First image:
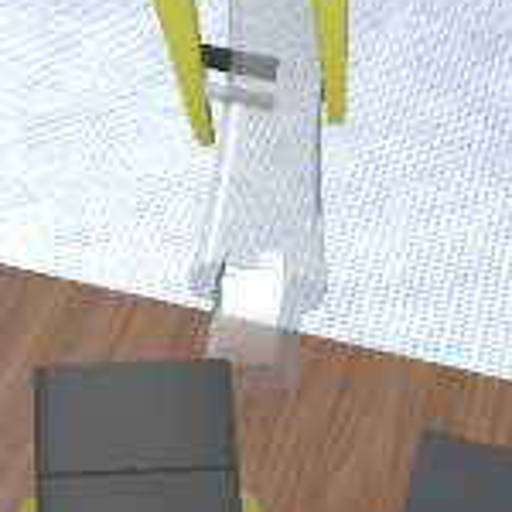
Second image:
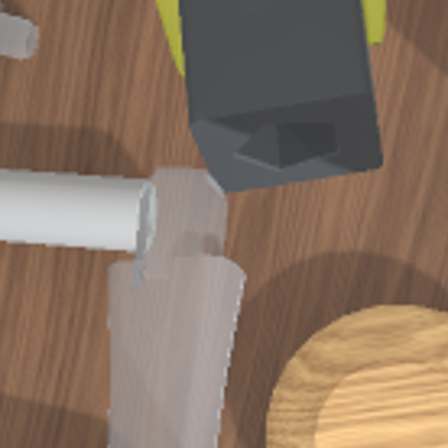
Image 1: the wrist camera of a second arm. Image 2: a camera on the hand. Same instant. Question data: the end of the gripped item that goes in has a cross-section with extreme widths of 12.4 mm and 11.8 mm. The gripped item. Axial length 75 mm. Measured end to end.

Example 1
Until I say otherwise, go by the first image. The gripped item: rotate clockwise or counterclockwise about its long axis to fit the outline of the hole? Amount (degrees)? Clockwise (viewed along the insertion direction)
Clockwise, 10 deg
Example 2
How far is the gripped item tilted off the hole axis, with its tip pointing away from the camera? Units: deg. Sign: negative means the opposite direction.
1
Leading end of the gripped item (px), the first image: x=249, y=378
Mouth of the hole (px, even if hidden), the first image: x=133, y=404
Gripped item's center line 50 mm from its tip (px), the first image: x=276, y=74
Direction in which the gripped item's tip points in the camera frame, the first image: [-0.11, 0.91, -0.40]
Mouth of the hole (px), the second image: x=290, y=146
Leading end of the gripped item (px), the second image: x=183, y=181
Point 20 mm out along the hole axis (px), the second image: x=305, y=281
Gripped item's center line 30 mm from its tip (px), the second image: x=166, y=386
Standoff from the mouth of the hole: 0.3 cm
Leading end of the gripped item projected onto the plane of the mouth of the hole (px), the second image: x=182, y=163
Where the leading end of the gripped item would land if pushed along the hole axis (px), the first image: x=250, y=397
